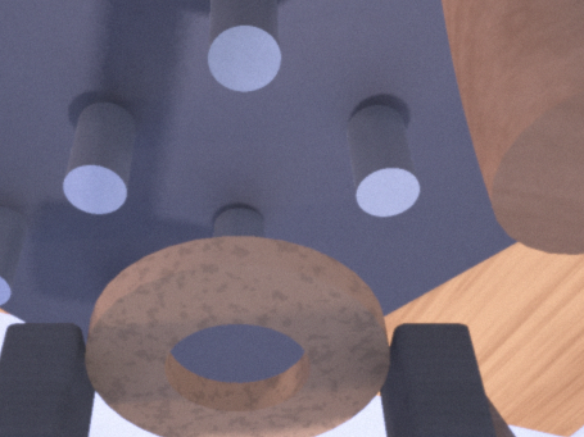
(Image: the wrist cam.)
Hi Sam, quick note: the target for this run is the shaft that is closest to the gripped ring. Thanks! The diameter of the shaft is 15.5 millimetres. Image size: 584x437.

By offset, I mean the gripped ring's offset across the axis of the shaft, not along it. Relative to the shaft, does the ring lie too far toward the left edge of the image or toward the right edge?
It lies too far toward the left edge.
